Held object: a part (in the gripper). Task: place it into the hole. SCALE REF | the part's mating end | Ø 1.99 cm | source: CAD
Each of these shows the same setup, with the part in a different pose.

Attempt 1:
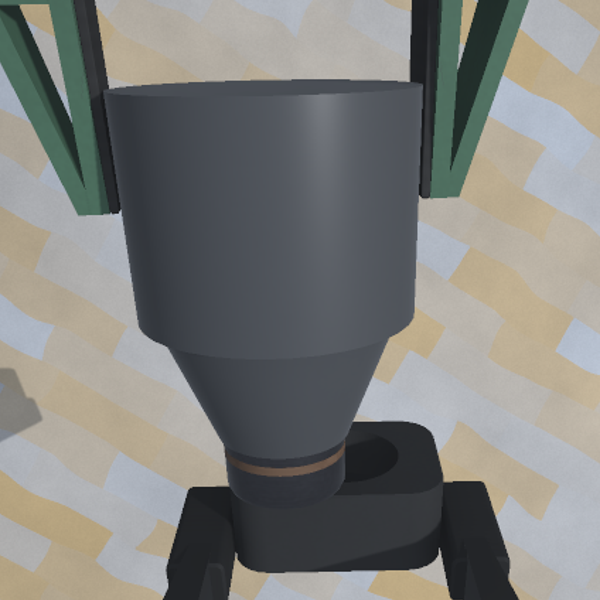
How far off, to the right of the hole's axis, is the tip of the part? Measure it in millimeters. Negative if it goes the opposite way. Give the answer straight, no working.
-10.4
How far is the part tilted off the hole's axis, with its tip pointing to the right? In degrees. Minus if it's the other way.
0
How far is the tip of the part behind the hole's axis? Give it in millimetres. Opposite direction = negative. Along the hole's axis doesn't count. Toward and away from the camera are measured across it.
-12.6
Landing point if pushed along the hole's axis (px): (287, 492)
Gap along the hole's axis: 2.3 mm

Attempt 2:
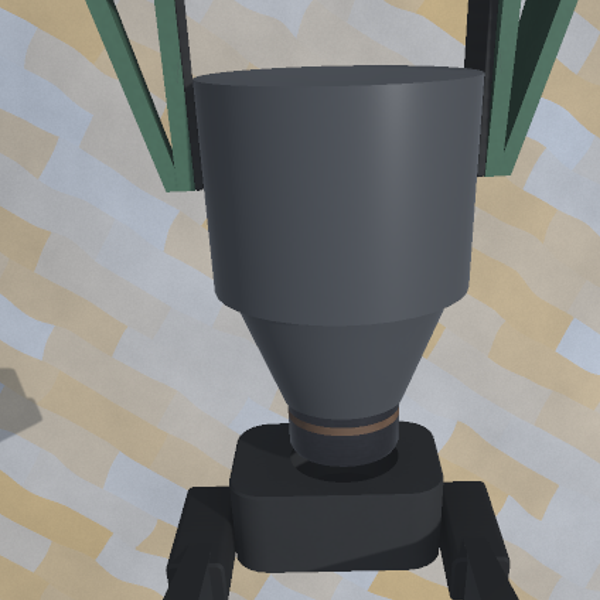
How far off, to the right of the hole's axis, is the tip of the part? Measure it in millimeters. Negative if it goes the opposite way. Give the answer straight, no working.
0.0
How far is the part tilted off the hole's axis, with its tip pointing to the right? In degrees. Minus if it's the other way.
0
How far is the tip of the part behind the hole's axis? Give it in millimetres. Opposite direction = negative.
0.0
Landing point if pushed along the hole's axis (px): (344, 454)
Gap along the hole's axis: 2.8 mm

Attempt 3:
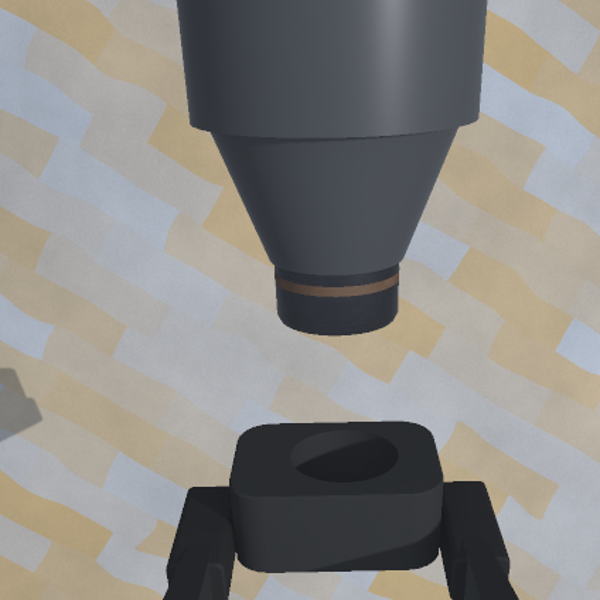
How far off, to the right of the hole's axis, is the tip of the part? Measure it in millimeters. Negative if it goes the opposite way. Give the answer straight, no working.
-0.8
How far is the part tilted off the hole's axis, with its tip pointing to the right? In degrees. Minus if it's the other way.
0
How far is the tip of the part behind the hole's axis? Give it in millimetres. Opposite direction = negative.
-2.0
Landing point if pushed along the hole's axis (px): (340, 460)
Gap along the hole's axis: 27.3 mm

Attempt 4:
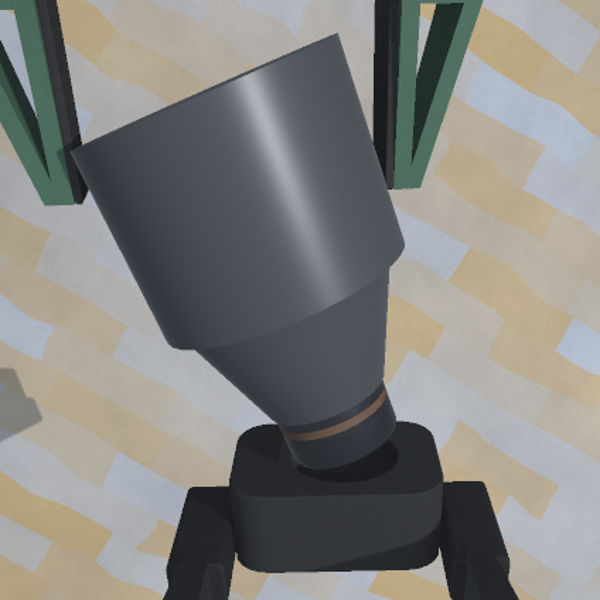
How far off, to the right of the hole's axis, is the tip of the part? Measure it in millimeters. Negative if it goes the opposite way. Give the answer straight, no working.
0.3
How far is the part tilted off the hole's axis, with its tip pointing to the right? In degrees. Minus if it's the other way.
20
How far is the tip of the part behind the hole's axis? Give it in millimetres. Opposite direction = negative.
-2.2
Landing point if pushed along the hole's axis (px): (345, 460)
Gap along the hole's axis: 4.4 mm

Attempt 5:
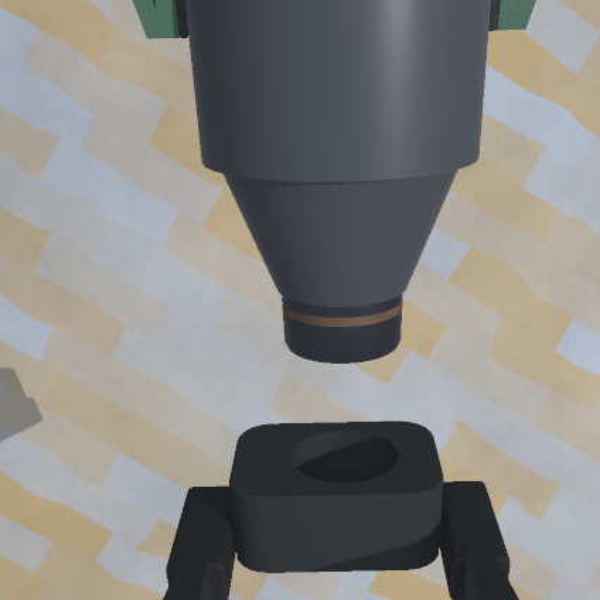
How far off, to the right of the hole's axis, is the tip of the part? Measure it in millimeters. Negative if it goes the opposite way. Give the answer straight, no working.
0.0
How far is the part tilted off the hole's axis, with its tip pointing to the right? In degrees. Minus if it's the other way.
0
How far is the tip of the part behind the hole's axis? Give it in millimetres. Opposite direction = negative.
0.0
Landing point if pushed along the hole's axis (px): (344, 454)
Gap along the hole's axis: 21.9 mm

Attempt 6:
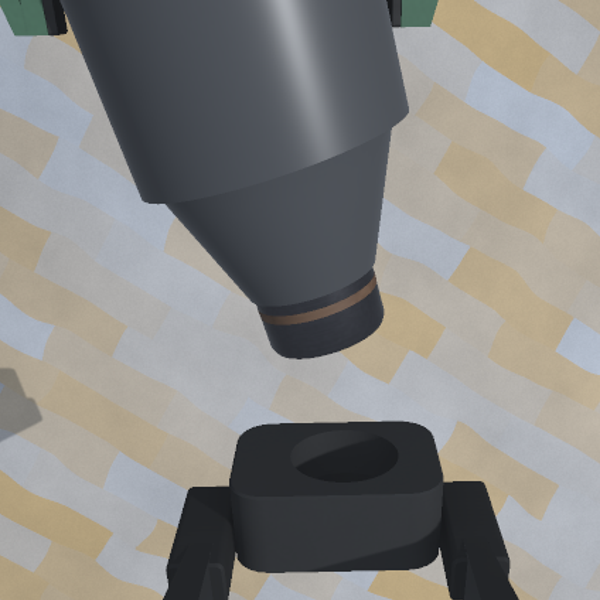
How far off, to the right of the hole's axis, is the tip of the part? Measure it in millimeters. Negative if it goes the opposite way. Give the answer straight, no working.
-2.4
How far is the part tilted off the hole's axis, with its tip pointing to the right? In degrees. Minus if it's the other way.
15
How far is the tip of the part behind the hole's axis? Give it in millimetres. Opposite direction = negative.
-0.8
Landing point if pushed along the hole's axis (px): (331, 457)
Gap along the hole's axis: 24.1 mm

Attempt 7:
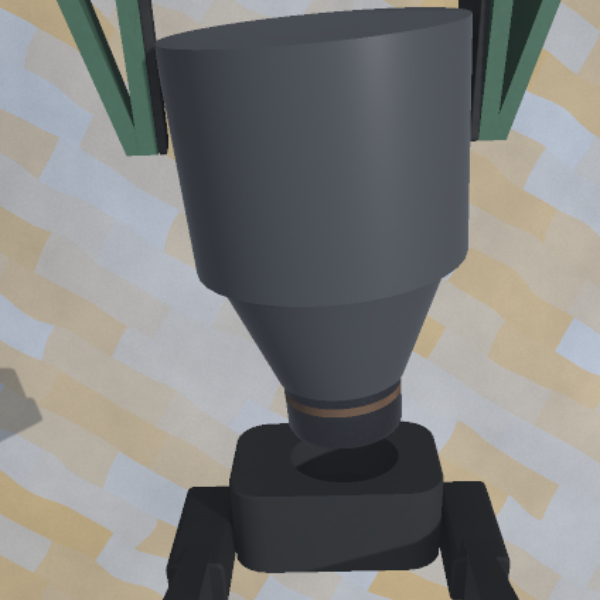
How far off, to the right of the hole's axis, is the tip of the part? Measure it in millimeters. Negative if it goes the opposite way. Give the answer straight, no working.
0.3
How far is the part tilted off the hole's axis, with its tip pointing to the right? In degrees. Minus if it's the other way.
4
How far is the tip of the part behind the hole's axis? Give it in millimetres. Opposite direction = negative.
-3.9
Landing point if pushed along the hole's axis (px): (346, 465)
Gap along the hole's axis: 9.1 mm

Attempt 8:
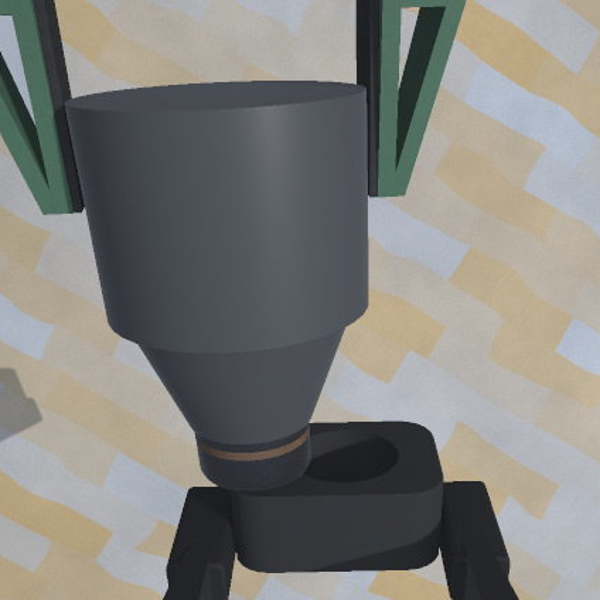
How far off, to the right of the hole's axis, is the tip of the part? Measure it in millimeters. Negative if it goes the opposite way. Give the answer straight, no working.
-16.2
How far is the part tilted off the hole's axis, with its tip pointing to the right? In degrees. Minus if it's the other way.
1
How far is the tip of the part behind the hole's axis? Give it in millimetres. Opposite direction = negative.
-3.8
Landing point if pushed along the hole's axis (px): (256, 469)
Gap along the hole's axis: 1.1 mm
